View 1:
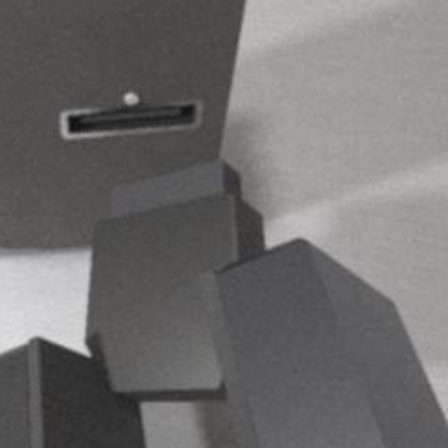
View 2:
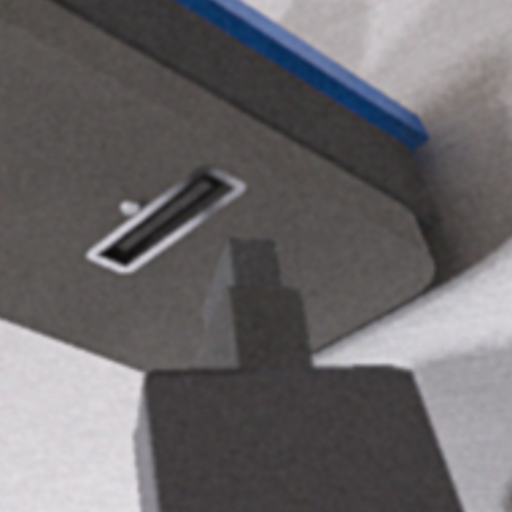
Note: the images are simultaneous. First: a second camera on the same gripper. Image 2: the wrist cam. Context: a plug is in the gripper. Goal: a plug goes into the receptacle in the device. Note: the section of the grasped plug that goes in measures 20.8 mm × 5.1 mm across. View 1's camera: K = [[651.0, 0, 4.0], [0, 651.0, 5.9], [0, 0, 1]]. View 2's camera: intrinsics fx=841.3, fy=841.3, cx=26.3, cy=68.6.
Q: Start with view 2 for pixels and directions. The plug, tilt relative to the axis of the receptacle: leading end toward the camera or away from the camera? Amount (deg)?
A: Toward, 10 degrees
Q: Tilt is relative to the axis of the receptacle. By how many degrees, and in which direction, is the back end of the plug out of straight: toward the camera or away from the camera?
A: 10°, away from the camera
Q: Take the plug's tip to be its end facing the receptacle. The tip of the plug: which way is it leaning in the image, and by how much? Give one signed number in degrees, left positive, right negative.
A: -5°
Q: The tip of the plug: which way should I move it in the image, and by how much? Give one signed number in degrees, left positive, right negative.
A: 5°
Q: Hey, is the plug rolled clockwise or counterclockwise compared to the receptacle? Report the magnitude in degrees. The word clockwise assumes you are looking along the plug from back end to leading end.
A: Counterclockwise, 38 degrees
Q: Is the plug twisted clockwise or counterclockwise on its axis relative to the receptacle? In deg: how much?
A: Counterclockwise, 38 degrees
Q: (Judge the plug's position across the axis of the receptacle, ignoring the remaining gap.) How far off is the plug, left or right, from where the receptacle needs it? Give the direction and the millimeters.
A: 8 mm right
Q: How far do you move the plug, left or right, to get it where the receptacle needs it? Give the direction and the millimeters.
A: 8 mm left
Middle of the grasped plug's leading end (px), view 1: (172, 180)
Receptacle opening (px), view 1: (131, 119)
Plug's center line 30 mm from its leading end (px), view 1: (173, 390)
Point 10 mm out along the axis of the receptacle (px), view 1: (141, 171)
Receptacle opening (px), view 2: (163, 222)
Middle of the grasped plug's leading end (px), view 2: (235, 274)
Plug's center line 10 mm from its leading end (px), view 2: (245, 357)
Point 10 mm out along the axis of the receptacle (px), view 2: (173, 289)
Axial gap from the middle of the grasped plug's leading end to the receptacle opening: 9 mm
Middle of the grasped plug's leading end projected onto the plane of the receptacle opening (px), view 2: (222, 216)
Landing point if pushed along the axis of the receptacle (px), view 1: (162, 136)
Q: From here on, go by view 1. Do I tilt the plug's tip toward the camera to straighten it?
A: No.
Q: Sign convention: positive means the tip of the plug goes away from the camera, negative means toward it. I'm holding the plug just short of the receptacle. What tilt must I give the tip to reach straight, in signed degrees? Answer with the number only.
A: 3
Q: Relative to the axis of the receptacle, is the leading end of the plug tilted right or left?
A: Right
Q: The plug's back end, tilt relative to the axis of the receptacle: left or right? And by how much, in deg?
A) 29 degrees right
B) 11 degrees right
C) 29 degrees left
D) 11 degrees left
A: D
